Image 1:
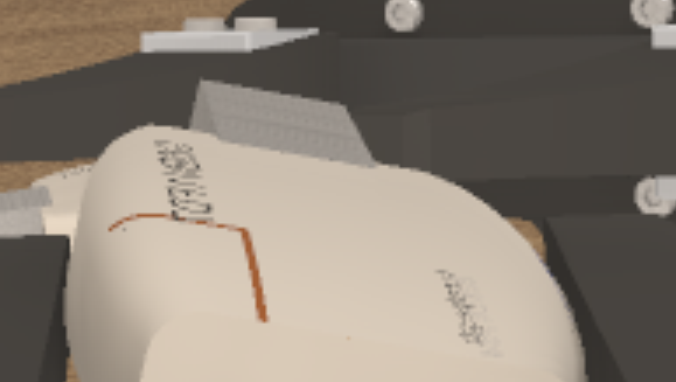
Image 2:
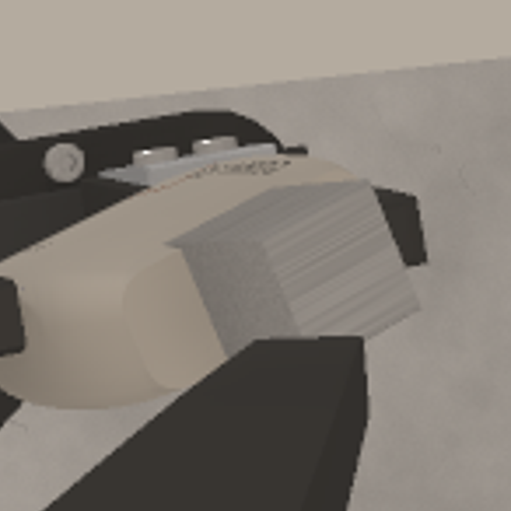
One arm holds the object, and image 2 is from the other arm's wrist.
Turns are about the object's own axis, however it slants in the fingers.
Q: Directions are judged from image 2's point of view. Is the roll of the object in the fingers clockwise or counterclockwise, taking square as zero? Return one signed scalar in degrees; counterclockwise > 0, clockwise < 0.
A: +14.5
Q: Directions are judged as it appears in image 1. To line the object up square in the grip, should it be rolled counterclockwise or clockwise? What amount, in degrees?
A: Counterclockwise, 14.5°
